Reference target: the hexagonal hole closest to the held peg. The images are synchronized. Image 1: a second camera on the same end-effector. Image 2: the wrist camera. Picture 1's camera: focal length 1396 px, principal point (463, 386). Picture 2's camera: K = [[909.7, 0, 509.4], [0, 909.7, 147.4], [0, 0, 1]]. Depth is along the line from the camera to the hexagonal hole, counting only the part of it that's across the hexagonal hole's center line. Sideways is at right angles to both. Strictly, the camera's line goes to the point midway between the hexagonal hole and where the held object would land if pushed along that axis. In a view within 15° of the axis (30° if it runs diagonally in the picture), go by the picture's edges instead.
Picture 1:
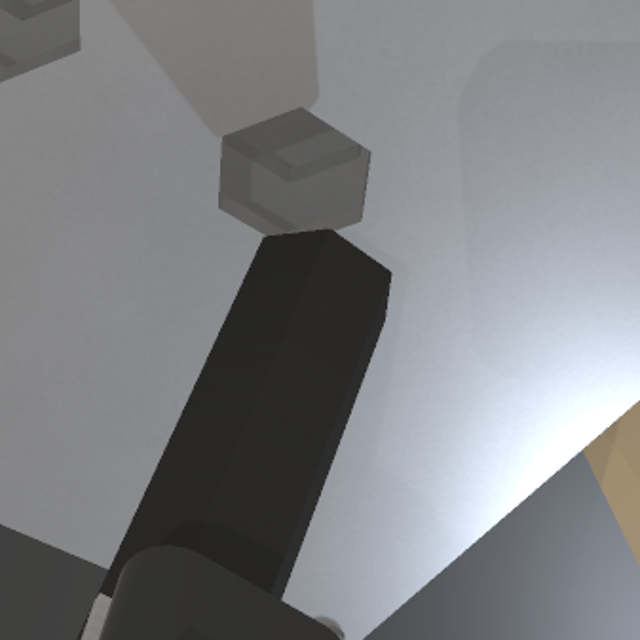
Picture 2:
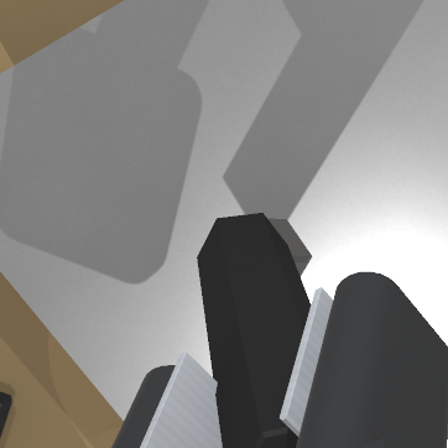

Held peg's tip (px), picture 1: (327, 276)
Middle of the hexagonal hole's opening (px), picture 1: (293, 180)
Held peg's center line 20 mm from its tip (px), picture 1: (274, 402)
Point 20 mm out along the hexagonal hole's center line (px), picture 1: (290, 276)
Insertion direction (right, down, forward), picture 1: [-0.07, -0.67, 0.74]
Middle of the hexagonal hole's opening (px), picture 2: (265, 255)
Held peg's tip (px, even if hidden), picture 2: (242, 250)
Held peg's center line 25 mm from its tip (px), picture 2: (255, 299)
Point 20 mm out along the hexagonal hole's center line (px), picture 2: (241, 298)
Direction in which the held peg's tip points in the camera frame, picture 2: [-0.36, -0.27, 0.89]
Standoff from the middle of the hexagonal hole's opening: 12.0 mm
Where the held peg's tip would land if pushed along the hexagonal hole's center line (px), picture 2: (257, 226)
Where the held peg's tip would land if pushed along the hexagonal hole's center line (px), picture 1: (327, 219)

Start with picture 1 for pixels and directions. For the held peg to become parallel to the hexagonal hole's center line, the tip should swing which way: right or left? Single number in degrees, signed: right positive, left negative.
-16.9

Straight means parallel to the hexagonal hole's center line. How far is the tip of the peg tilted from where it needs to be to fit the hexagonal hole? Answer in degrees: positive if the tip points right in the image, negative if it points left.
+16.9°

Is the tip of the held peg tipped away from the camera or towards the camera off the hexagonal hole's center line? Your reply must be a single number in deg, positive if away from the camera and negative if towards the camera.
-12.1

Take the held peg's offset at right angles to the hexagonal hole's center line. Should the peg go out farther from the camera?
No

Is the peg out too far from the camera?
Yes

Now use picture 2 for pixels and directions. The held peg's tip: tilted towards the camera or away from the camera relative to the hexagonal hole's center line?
Away

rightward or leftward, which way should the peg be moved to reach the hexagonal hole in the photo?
rightward

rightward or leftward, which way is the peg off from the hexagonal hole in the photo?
leftward
